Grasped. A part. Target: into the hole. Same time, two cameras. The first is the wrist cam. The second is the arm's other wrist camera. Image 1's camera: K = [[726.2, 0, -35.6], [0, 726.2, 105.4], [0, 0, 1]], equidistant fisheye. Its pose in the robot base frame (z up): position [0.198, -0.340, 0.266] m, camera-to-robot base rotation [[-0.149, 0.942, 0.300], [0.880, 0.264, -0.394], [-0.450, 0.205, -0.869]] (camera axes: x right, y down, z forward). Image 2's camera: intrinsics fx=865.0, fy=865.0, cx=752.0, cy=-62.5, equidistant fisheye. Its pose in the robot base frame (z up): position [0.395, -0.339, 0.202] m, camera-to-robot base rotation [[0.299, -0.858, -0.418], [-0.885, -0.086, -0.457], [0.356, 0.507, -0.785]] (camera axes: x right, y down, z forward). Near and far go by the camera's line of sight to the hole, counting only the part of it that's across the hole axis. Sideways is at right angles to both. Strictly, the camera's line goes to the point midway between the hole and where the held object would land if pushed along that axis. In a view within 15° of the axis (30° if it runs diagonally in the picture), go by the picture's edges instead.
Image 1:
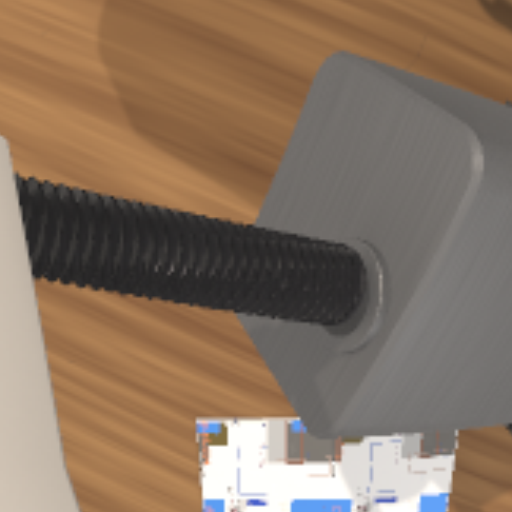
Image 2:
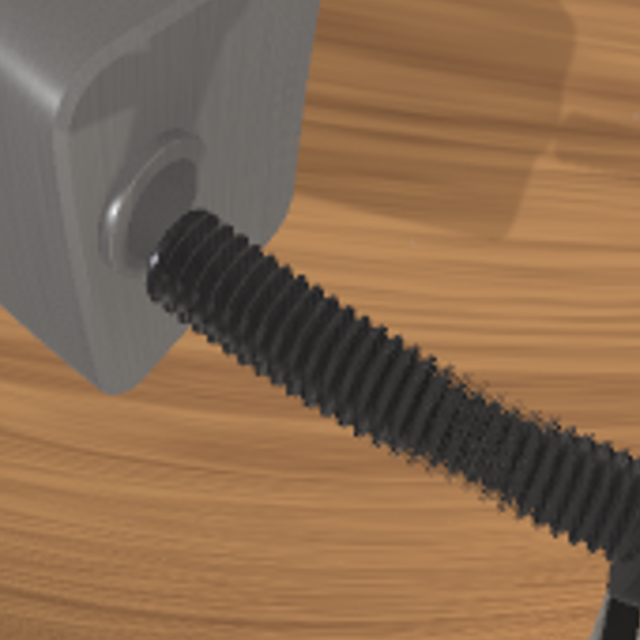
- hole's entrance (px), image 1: (342, 295)
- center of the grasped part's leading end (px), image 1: (340, 285)
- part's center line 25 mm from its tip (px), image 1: (260, 272)
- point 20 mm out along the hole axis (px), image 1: (280, 289)
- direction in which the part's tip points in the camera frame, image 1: [0.96, 0.24, 0.18]
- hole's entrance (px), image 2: (163, 210)
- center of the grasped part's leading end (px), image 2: (177, 253)
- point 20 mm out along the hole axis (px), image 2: (252, 271)
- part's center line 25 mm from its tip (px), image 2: (292, 333)
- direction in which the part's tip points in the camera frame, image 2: [-0.89, -0.46, -0.02]
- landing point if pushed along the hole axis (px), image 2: (154, 236)
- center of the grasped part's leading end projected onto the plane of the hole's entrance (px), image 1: (356, 287)

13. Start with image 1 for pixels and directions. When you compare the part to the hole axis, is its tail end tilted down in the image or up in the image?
up

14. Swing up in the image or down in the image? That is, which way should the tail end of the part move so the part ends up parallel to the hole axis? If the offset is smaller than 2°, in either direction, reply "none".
down

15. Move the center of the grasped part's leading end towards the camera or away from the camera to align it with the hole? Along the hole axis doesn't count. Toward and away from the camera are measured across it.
away

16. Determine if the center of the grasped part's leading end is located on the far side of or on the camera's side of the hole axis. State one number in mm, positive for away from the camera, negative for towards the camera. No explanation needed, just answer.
-4.9

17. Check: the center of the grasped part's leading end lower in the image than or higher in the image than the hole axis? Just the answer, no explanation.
higher

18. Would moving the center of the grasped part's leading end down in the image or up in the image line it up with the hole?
down

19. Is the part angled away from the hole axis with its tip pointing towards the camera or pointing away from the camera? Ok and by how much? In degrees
1° away

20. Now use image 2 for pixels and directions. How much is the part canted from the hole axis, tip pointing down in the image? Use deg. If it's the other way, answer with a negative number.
-1
